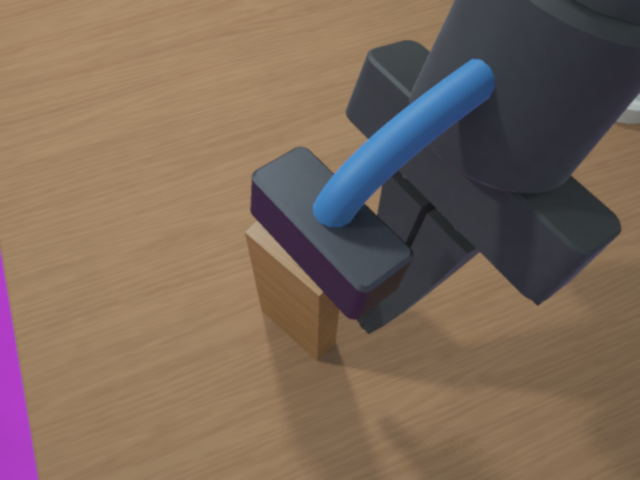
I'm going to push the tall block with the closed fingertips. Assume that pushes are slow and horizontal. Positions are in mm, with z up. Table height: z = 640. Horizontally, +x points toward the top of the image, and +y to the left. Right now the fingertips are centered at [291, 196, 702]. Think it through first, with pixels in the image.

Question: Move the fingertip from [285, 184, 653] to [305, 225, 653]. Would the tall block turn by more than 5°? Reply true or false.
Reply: Center of mass: [296, 294]
Path: [378, 357] to [316, 328]
The line of the push goes through the center of mass.
That leaves almost no lever to turn it.
Answer: false
